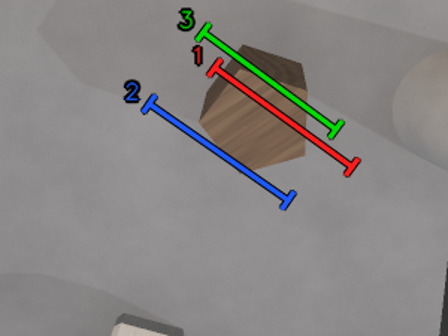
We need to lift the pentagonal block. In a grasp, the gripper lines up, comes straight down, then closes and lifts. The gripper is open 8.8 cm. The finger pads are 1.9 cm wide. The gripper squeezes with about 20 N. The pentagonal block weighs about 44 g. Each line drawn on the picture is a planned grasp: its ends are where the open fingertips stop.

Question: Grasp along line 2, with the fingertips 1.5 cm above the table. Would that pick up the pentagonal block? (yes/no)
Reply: no
